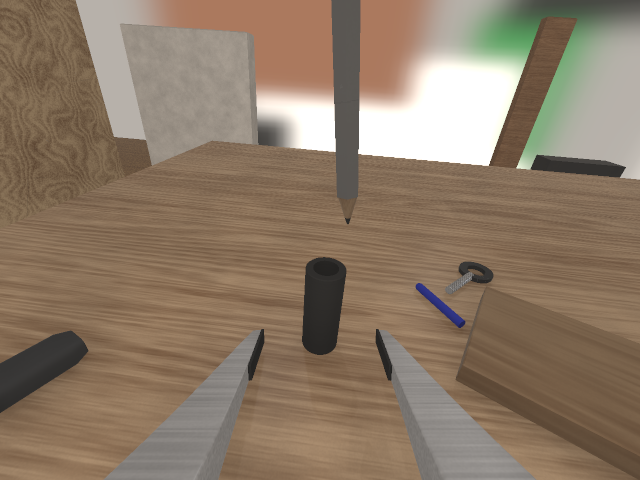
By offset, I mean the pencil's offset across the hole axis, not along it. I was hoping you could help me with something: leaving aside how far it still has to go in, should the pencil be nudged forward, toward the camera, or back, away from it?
forward
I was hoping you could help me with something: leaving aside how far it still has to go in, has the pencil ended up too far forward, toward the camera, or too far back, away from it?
back
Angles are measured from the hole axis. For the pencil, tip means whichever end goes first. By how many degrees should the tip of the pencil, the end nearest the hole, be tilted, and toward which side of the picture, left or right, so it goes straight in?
7° to the left
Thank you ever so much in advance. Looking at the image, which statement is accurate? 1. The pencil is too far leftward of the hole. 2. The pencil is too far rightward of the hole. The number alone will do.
2
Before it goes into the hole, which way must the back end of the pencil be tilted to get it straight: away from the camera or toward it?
The back end must be tilted 3° away from the camera.
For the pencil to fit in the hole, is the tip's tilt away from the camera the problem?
Yes
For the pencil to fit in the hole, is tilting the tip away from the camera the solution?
No
